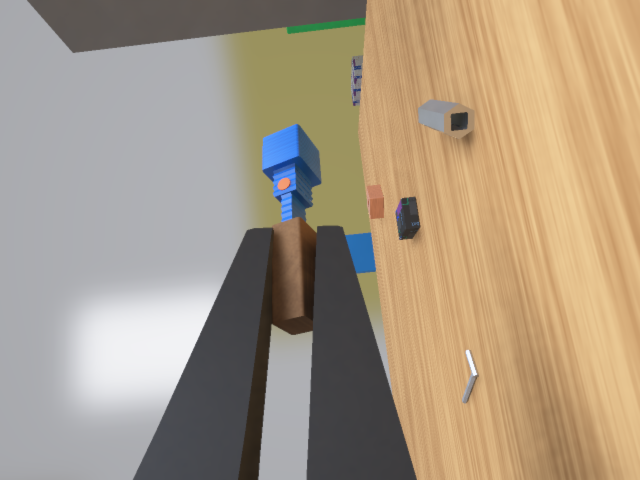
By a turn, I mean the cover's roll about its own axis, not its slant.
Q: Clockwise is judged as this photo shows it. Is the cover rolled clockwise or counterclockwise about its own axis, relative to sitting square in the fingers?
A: counterclockwise
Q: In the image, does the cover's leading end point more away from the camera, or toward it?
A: away
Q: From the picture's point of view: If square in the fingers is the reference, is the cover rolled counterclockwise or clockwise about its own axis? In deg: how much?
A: counterclockwise, 22 degrees
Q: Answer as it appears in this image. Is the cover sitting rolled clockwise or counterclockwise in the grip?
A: counterclockwise
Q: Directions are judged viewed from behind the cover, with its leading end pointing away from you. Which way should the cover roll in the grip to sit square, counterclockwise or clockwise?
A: clockwise
